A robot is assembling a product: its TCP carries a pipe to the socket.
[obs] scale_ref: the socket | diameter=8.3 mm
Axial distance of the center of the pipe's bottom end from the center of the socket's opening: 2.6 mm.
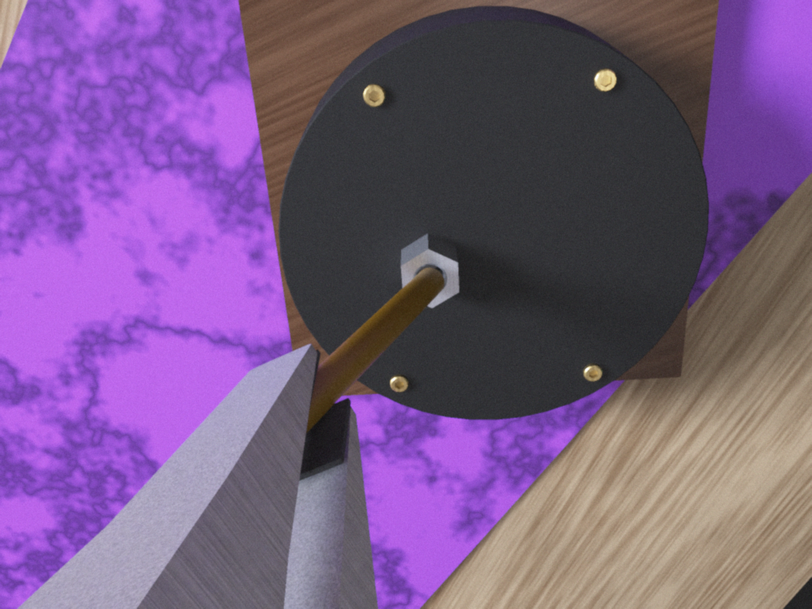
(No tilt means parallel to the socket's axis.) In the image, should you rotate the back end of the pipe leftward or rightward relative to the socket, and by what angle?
Rightward, 21°
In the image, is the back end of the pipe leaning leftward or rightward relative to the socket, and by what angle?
Leftward, 21°
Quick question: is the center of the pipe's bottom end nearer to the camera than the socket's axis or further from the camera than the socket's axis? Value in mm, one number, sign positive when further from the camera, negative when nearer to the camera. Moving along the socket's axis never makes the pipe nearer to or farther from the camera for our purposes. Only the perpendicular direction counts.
-0.6
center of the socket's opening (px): (430, 279)
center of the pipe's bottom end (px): (431, 281)
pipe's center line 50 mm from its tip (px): (356, 355)
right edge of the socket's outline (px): (444, 278)
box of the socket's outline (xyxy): [415, 265, 444, 292]
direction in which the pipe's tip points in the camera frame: [0.36, -0.35, 0.87]
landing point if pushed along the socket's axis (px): (430, 277)
